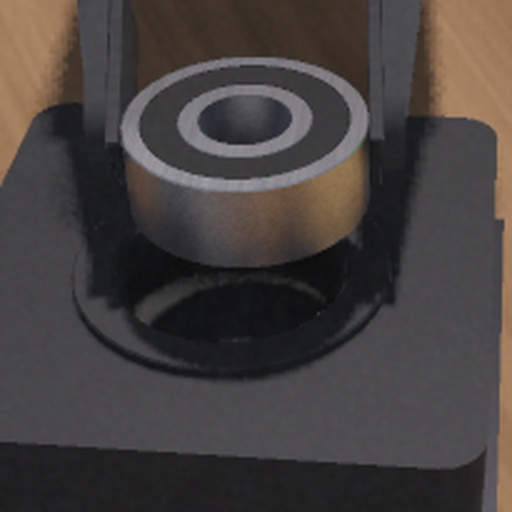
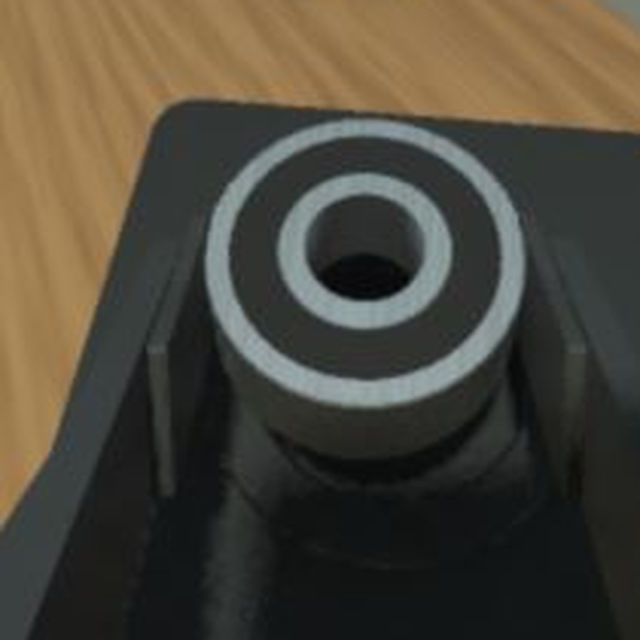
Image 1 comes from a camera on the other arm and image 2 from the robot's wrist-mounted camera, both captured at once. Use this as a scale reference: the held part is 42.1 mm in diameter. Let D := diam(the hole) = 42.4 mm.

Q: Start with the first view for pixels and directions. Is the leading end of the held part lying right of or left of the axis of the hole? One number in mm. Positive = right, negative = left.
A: 4.3
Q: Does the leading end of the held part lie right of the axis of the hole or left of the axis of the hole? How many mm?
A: 4.3 mm right
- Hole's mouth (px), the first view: (231, 263)
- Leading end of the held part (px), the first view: (250, 193)
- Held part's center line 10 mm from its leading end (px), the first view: (246, 145)
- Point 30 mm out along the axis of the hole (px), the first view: (219, 121)
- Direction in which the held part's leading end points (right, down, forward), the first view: [0.03, 0.74, 0.68]
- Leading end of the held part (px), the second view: (364, 303)
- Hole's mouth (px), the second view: (392, 349)
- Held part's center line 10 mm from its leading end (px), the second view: (364, 266)
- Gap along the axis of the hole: 14.8 mm
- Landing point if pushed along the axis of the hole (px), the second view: (364, 352)
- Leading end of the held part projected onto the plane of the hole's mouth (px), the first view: (254, 261)
